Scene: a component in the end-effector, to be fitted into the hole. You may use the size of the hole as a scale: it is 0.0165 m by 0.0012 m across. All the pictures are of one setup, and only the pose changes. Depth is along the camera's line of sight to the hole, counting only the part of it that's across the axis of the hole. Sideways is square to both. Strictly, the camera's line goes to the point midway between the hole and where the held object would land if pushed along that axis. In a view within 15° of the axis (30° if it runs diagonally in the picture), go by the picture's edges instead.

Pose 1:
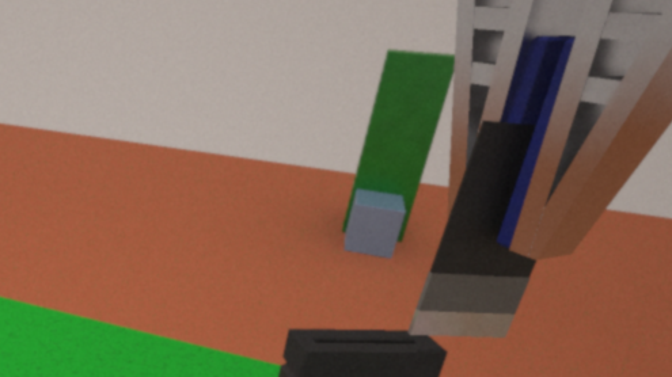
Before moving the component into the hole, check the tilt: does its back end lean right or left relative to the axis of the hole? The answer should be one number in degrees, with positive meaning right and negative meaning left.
2
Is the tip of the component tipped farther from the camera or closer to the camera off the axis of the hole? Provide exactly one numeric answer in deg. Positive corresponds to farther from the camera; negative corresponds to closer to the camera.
-3
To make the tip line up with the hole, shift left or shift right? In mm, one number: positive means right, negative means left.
-11.5
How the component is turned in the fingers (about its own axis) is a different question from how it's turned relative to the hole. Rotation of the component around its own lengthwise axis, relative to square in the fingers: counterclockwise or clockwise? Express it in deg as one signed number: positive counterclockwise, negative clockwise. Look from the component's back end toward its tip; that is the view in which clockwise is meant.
-13
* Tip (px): (456, 335)
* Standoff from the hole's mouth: 2.5 mm

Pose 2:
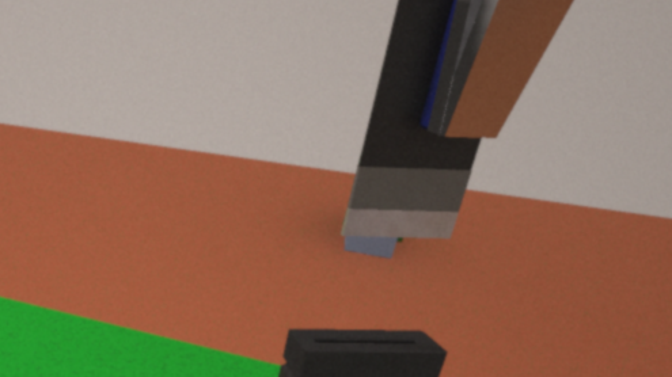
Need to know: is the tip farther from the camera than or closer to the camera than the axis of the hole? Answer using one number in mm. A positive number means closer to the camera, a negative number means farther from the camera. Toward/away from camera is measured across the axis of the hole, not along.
0.0
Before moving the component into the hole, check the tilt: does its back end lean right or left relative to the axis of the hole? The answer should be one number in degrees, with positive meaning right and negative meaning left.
0
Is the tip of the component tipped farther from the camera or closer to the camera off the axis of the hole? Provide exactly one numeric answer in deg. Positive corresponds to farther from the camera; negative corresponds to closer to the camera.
0
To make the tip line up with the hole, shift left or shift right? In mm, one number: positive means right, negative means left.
0.0
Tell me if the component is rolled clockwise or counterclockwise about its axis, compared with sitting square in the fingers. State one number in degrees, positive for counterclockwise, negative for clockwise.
0
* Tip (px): (395, 236)
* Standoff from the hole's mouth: 17.3 mm

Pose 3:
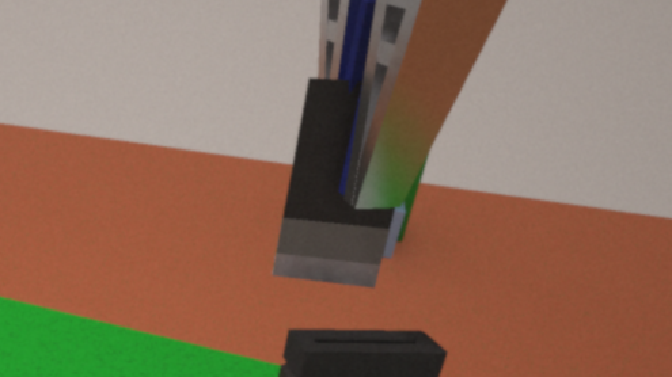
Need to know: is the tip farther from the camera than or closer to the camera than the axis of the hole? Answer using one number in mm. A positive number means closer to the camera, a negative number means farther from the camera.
-6.0
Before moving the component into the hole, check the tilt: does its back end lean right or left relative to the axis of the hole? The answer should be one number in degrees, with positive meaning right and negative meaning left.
-1
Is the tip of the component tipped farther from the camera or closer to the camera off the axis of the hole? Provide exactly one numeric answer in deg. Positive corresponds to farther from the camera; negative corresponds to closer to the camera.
-1
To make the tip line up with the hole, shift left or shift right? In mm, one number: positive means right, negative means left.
8.5
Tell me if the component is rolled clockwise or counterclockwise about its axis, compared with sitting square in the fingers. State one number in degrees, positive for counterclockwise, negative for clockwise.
-17
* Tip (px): (322, 280)
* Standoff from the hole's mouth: 5.9 mm

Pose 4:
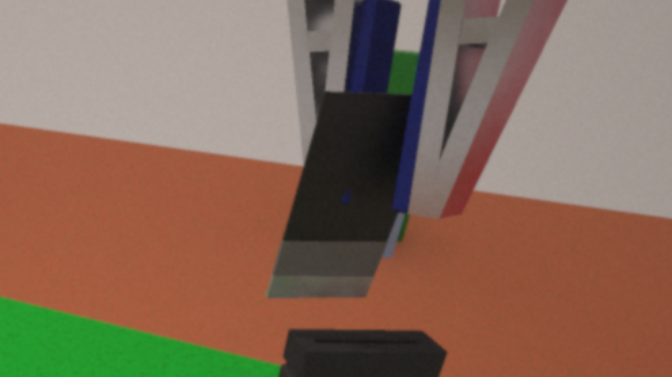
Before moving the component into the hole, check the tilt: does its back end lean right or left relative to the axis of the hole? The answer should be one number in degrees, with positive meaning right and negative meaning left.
5
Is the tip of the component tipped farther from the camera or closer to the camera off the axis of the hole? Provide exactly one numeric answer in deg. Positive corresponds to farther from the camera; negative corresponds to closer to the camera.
8
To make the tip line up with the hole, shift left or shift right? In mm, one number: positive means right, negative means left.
8.6
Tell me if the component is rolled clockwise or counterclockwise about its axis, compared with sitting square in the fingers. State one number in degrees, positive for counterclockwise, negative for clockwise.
-33
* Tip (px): (315, 296)
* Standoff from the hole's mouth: 6.1 mm

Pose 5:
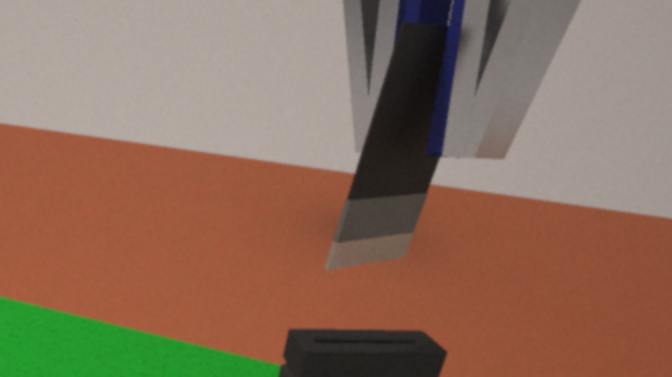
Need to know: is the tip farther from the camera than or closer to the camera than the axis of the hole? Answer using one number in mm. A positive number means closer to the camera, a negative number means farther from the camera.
4.3
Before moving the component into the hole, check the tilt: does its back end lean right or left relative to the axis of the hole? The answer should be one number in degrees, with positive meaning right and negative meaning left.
3
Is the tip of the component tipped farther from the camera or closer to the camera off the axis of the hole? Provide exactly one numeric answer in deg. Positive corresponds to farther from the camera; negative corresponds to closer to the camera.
0
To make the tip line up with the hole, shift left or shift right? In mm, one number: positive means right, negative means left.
2.9
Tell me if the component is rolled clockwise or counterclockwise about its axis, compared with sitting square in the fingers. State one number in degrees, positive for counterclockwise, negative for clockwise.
-2
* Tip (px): (365, 262)
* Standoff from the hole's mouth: 14.0 mm

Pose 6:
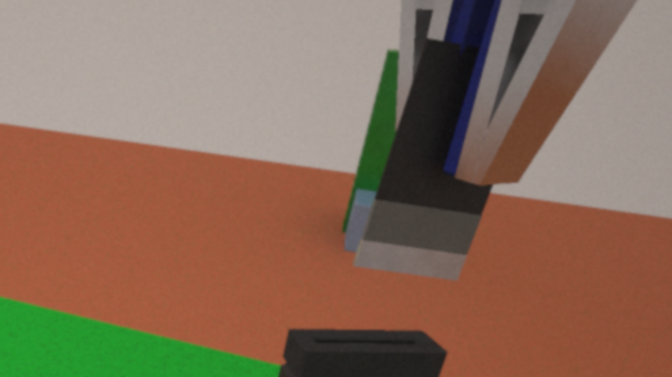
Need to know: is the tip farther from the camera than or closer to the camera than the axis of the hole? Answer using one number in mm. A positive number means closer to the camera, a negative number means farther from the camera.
-1.5
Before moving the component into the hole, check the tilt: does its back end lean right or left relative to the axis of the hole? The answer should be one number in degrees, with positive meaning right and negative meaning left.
3
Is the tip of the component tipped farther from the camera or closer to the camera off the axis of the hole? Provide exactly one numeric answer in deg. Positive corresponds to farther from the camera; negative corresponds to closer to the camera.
-7
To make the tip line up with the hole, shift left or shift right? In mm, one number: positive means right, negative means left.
-2.5
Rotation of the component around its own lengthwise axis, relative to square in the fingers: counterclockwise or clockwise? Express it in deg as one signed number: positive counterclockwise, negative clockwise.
-17
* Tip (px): (405, 272)
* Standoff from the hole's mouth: 11.7 mm

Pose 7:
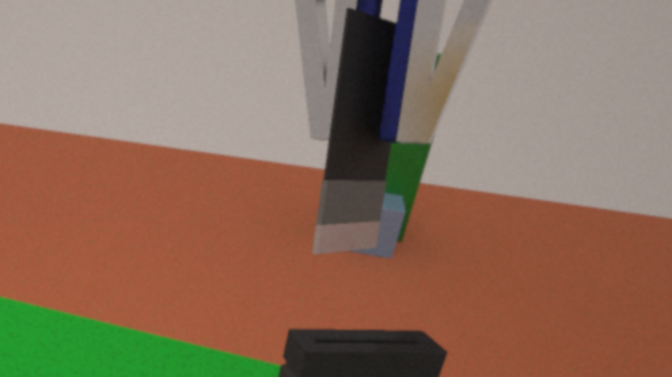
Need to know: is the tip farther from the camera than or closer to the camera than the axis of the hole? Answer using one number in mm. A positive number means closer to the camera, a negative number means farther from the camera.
3.8
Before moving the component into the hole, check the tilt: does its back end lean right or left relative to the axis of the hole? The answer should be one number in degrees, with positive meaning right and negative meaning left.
-6
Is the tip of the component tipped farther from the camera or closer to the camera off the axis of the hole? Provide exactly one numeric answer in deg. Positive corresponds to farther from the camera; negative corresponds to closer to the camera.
-11
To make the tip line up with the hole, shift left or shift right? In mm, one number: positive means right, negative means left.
5.9
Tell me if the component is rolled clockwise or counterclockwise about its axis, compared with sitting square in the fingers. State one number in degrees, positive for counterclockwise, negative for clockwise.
-21
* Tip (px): (345, 250)
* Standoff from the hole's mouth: 15.1 mm

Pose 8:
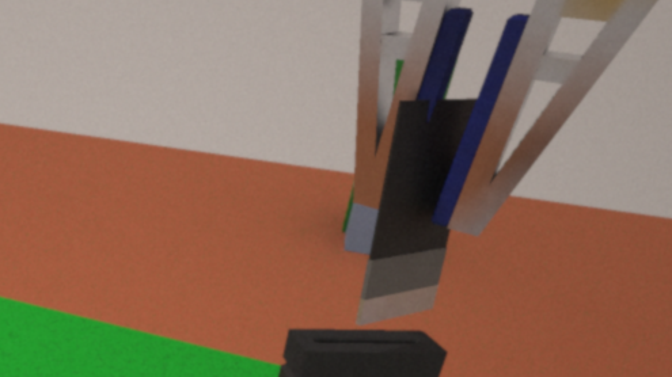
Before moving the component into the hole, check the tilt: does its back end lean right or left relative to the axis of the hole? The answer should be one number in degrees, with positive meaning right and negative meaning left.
-4
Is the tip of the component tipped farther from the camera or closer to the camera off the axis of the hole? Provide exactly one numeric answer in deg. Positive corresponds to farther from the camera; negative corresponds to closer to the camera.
-3
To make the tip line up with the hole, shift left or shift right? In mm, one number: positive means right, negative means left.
-2.9
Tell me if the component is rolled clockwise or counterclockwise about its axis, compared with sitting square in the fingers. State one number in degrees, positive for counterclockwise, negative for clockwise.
-27
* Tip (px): (395, 316)
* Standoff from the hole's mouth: 5.0 mm
